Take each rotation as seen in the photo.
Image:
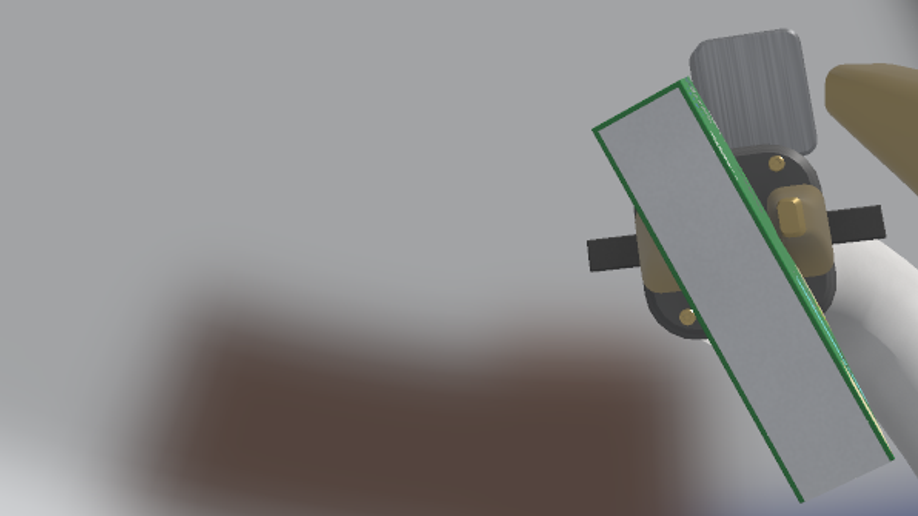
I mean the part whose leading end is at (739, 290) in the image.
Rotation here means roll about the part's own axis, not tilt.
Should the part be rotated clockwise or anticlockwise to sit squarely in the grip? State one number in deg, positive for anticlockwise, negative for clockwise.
-21
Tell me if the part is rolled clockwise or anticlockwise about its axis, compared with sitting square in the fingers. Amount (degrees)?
anticlockwise, 21 deg
